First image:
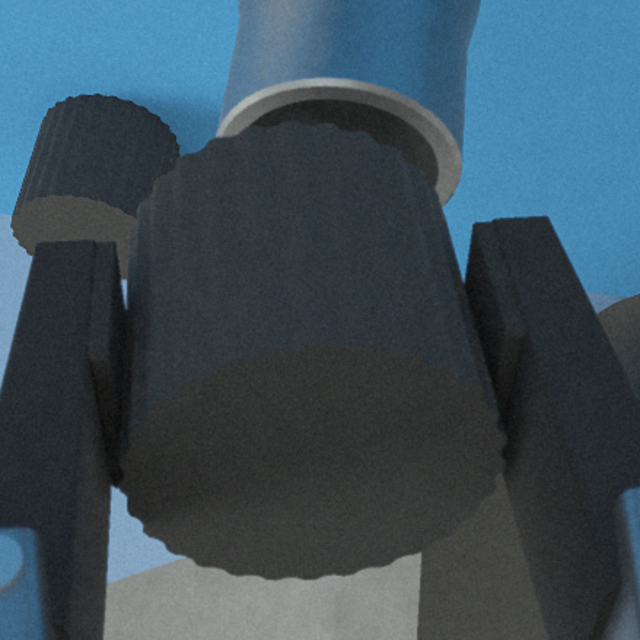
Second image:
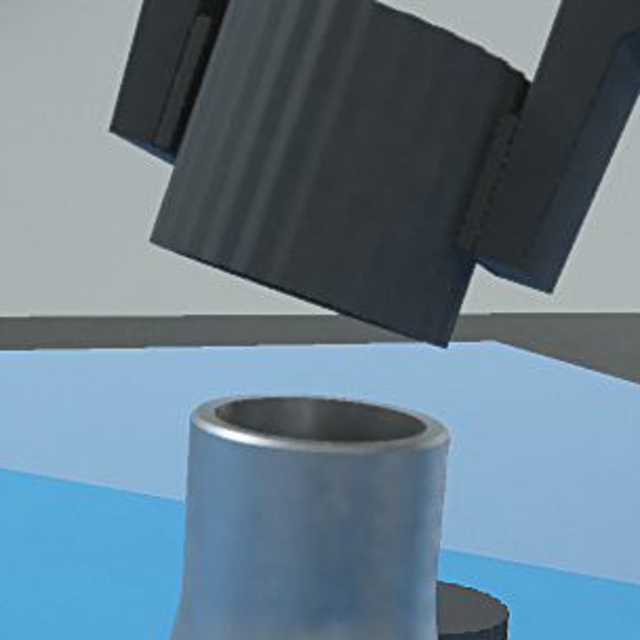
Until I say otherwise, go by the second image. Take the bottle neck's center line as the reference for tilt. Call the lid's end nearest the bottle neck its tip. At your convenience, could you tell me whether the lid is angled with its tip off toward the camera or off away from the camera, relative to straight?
Toward
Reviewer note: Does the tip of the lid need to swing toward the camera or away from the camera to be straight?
The tip needs to swing 9° away from the camera.
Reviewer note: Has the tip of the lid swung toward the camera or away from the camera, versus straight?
The tip has swung 9° toward the camera.
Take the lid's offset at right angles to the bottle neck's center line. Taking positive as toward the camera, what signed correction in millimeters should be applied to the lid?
+3 mm
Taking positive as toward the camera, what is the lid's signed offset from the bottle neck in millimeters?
-3 mm
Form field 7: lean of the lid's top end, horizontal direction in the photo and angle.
Right, 15°
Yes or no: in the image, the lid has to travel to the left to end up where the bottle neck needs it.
No
